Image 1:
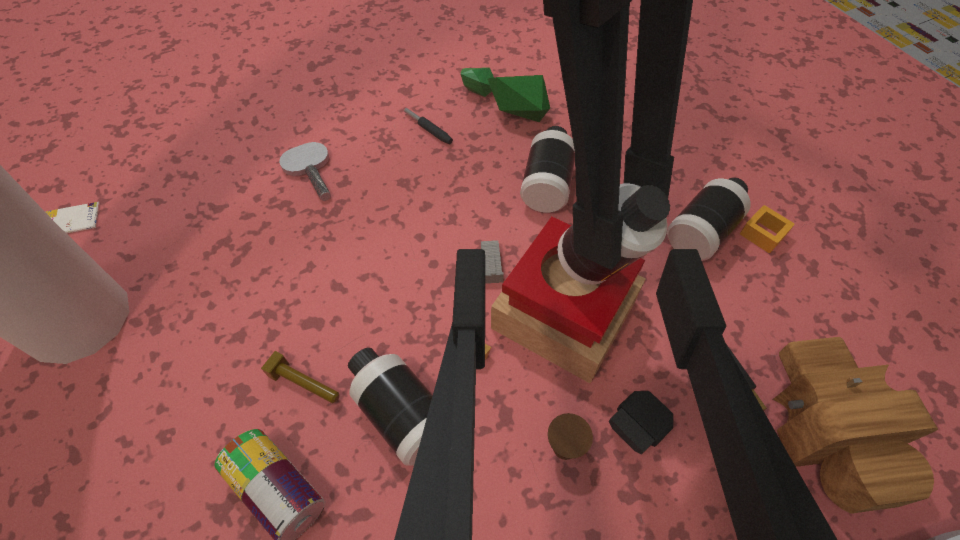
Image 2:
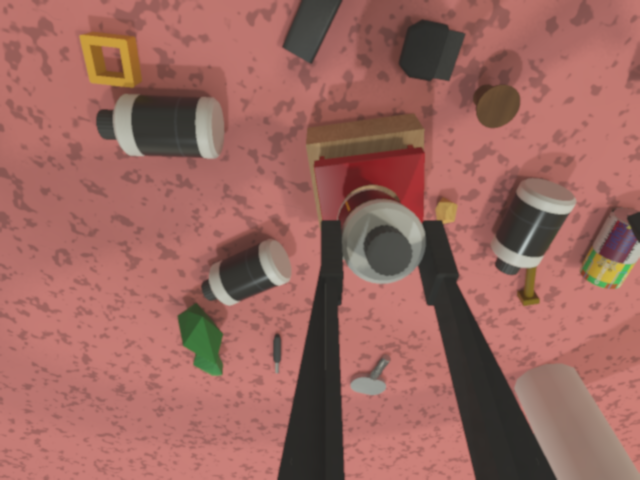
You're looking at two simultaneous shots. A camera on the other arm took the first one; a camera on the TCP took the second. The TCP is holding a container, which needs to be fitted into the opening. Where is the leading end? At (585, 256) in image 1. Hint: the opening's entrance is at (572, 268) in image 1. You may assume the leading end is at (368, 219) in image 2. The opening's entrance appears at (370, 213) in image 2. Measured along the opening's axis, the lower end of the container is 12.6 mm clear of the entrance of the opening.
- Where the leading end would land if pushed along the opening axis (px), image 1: (581, 269)

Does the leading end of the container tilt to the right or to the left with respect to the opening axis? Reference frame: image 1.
Left

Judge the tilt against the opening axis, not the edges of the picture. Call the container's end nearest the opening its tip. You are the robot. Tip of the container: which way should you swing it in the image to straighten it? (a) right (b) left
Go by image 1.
a
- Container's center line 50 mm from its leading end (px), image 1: (637, 214)
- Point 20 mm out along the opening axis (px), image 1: (577, 246)

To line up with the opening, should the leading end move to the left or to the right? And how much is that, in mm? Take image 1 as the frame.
Left, 5 mm
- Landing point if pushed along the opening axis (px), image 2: (366, 207)
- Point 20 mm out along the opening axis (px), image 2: (375, 234)

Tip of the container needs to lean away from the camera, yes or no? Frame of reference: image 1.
No
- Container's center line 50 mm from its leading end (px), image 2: (384, 245)

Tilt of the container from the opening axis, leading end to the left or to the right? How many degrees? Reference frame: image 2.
Left, 4.6°

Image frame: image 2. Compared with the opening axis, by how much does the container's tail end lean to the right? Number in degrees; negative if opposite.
4.6
